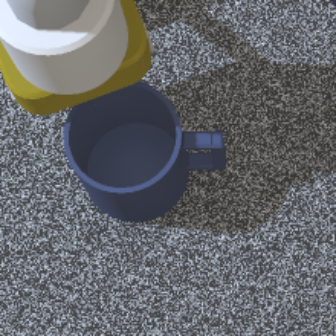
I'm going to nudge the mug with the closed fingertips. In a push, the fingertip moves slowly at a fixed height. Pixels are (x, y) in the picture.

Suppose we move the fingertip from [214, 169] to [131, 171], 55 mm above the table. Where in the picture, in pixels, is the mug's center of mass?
[139, 156]

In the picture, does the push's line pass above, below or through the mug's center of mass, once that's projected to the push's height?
Below it

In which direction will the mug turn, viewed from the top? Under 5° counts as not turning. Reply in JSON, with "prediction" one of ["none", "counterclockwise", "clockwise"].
{"prediction": "clockwise"}
